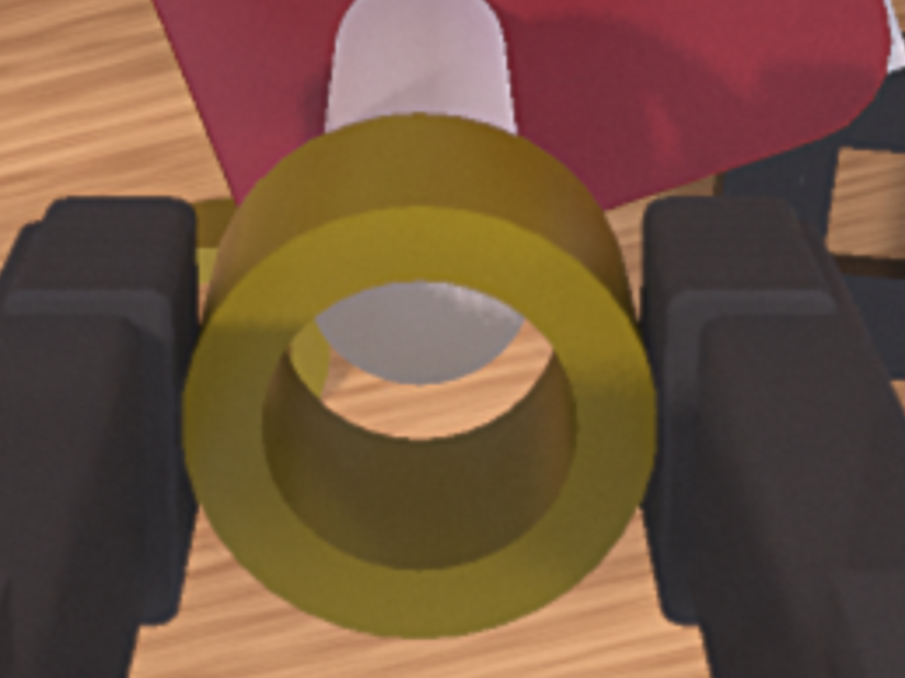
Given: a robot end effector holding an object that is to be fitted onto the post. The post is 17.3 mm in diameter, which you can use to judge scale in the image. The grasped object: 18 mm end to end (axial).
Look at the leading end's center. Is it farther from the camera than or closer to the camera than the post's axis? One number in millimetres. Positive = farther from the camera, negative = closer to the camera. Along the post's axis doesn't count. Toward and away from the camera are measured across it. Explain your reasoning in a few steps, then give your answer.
Leading end at (419, 310), post at (420, 281)
Gap along the axis ≈ 1.5 mm
Pushed straight on, it lands at (419, 302)
Its miss has a component of 20.6 px farther from the camera
Scale that way ≈ 12.19 px/mm
Offset = 20.6 / 12.19 = 1.7 mm
So: 1.7
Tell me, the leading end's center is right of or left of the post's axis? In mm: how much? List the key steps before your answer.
Leading end at (419, 310), post at (420, 281)
Gap along the axis ≈ 1.5 mm
Pushed straight on, it lands at (419, 302)
Its miss has a component of 0.4 px left
Scale that way ≈ 13.14 px/mm
Offset = 0.4 / 13.14 = 0.0 mm
So: 0.0 mm
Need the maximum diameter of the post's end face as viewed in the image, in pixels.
226 px
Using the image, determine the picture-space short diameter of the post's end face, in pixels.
209 px
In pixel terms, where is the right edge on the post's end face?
(533, 281)
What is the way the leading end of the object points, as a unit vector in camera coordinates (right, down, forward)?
[0.00, -0.23, 0.97]
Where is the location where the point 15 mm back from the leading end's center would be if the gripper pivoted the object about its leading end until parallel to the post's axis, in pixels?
(419, 406)
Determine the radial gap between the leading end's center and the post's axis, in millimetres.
1.7 mm
